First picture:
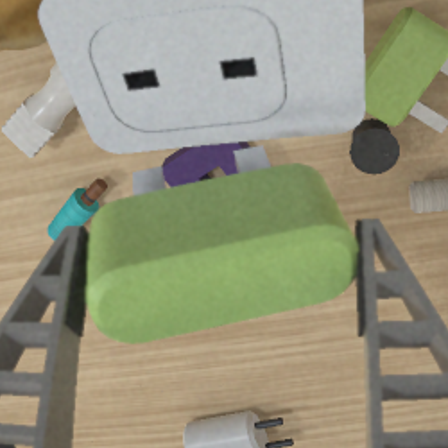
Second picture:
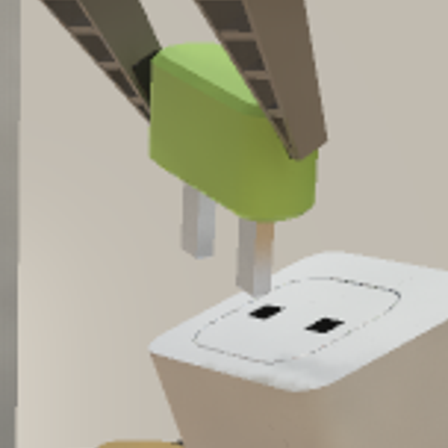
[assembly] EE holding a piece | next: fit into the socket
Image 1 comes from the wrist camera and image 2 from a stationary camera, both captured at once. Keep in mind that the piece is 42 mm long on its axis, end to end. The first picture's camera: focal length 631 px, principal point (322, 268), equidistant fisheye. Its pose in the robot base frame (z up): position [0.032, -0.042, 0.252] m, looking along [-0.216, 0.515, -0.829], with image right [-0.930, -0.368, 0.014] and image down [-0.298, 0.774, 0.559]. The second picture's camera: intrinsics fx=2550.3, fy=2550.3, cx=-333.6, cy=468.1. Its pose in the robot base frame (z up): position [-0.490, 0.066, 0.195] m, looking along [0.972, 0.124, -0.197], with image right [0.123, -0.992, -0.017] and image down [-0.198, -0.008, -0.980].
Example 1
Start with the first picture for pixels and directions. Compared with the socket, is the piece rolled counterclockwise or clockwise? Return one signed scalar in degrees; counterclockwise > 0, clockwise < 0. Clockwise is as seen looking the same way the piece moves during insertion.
-3

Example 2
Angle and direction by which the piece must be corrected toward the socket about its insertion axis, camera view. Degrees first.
3° counterclockwise

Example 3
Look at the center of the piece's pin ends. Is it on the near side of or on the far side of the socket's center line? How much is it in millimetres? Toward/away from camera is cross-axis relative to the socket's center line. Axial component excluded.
Far side, 11 mm

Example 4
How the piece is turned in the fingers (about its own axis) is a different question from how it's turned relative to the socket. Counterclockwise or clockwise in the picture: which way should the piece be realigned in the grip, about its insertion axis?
clockwise

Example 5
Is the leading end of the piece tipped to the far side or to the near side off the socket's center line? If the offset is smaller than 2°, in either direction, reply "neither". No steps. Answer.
Far side

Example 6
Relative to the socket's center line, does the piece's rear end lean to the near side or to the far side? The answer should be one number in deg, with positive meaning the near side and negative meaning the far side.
19

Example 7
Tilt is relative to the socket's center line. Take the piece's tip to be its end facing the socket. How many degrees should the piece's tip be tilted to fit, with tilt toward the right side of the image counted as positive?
8°

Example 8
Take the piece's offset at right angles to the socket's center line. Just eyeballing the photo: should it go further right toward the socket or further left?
It should go further left.

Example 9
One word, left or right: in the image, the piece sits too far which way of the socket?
right
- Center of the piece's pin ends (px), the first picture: (198, 165)
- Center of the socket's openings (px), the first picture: (189, 74)
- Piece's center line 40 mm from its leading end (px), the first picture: (225, 285)
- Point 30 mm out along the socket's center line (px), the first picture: (173, 176)
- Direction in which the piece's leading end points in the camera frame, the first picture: [-0.26, -0.62, 0.74]
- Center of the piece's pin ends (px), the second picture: (224, 272)
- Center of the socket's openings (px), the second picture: (294, 318)
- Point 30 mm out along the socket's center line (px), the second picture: (248, 186)
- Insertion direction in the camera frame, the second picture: [0.38, 0.87, 0.30]
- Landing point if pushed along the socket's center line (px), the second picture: (250, 345)
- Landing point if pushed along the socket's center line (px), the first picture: (205, 112)

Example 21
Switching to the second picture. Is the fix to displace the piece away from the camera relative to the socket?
Yes

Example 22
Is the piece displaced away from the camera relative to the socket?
No

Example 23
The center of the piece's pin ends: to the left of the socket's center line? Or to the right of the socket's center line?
Left

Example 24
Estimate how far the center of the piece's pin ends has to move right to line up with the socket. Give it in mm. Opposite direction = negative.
10

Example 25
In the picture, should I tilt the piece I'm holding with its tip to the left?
No
